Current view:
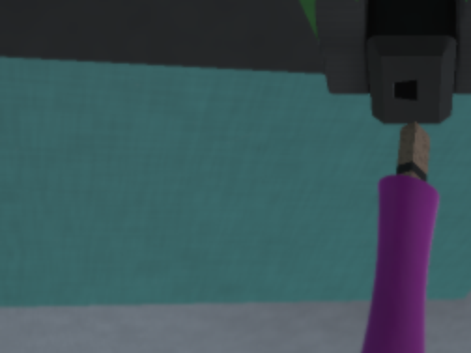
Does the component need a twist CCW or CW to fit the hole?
It needs a 26° twist CW.
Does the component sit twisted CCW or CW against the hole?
It sits twisted 26° CCW.
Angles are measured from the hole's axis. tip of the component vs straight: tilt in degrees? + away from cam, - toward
-3°
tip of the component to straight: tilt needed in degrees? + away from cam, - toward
+3°
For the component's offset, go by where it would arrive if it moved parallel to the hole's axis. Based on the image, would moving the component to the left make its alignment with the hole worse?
No
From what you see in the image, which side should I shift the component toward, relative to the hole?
The left
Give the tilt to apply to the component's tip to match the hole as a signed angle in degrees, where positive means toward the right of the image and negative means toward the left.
-5°
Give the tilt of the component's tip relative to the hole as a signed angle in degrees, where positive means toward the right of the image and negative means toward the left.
+5°
